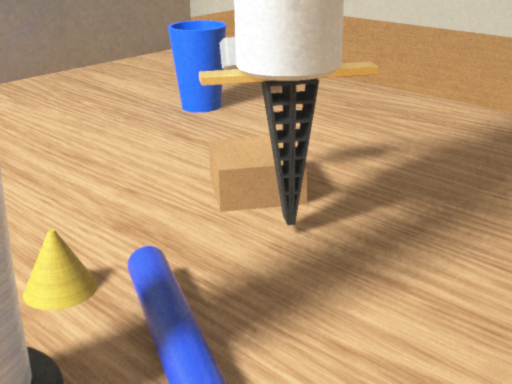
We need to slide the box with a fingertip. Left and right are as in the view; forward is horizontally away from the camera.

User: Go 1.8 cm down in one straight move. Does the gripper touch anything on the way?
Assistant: Yes.
